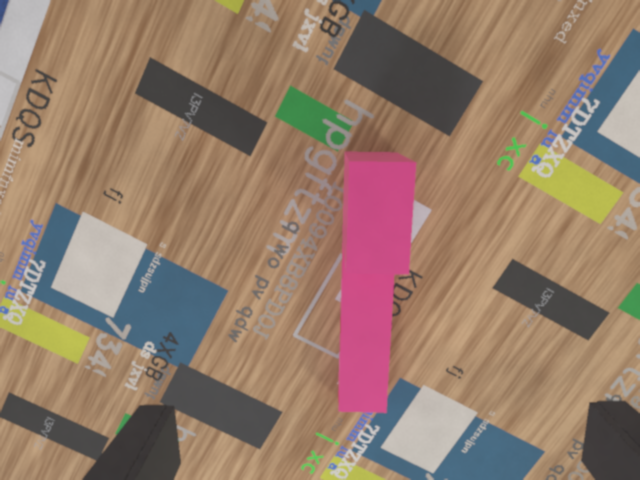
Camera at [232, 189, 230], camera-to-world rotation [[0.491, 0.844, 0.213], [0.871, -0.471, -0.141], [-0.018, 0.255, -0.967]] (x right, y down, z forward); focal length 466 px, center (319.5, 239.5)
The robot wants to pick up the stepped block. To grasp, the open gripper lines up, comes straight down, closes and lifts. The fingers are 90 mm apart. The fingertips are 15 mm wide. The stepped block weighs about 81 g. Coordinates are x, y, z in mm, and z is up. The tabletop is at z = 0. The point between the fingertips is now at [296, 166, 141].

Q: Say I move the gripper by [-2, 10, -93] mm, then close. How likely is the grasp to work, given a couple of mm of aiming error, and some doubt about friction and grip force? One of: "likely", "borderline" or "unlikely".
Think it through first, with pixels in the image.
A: Open fingertips: [265, 272] and [484, 269]
Their height above the table: 48 mm
Way in: clear.
The fingers overlap it by 4 mm from their tips.
Width at the pads: 25 mm
Once gripped, the pads press on it head-on.
Weight: about 81 g
Center of mass: [370, 253], 4 mm horizontally from the middle of where it's gripped
The pads can hold that.
Answer: likely
